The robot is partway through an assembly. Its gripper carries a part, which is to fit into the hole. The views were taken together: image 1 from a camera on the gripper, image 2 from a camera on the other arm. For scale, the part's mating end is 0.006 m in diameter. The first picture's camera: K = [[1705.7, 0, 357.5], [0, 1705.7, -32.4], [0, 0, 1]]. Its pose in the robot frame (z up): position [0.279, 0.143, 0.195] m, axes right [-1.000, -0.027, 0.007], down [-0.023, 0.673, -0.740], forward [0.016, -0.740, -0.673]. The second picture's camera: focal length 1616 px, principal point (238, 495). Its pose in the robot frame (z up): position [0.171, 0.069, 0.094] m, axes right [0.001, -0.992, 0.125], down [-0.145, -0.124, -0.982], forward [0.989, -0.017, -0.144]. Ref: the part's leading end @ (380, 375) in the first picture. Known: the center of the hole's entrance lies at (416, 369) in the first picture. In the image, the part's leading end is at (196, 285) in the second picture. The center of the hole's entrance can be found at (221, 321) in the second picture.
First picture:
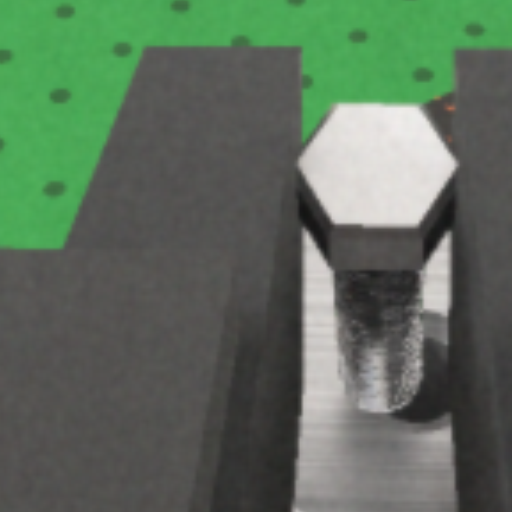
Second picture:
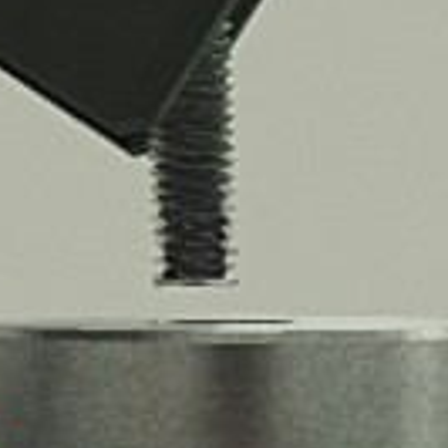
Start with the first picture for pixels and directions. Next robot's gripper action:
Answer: Tilt the part's back end 2° farther from the camera, pivoting on its leading end. Move the part 2.6 mm right and 1.7 mm farther from the camera. Then push it straight in.
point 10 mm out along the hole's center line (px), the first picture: (419, 300)
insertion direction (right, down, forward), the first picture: [0.01, 0.65, 0.76]
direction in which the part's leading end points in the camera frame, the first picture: [0.02, 0.62, 0.78]
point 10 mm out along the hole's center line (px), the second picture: (221, 163)
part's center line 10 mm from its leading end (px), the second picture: (190, 131)
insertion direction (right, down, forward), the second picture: [0.00, 0.99, 0.14]
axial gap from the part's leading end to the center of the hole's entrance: 2.3 mm
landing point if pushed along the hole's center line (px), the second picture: (196, 320)
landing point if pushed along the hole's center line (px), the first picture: (380, 389)
